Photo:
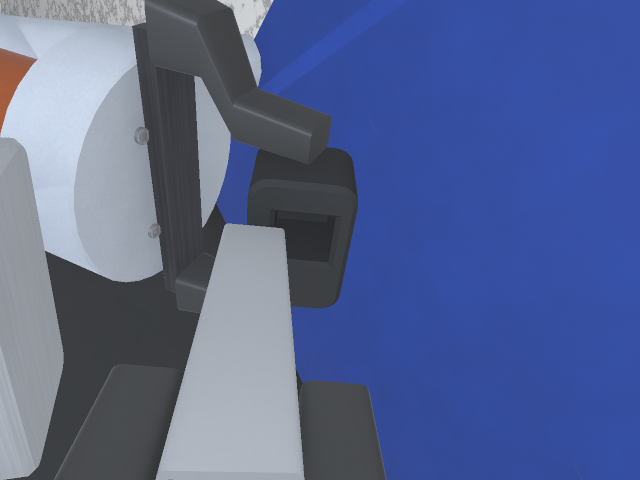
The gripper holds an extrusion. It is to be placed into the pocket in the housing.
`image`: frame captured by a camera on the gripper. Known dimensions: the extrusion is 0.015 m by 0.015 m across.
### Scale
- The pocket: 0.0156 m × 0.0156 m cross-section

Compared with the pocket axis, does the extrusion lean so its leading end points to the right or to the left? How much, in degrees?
left, 3 degrees

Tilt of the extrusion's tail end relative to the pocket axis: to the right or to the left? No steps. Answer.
right

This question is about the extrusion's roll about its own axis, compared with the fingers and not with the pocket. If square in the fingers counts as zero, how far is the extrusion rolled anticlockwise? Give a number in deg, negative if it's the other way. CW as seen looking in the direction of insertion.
0

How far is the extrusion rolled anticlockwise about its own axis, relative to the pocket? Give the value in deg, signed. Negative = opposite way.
-2

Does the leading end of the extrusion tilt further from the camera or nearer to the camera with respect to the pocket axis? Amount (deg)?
further, 17 degrees

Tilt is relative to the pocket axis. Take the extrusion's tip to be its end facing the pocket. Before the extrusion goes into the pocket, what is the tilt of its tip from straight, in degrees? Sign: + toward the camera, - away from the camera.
-17°

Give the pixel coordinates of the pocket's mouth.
(302, 240)

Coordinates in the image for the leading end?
(252, 253)

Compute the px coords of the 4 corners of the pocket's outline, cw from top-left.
(275, 214), (336, 219), (328, 265), (271, 260)

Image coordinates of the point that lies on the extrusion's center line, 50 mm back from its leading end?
(240, 384)

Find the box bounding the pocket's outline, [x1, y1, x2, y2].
[271, 214, 336, 265]

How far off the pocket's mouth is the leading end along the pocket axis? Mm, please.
5.5 mm

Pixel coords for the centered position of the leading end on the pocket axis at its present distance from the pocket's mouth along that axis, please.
(302, 254)

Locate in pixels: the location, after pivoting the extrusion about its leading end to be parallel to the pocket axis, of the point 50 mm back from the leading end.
(219, 444)

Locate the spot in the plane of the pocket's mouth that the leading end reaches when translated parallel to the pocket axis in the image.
(255, 239)
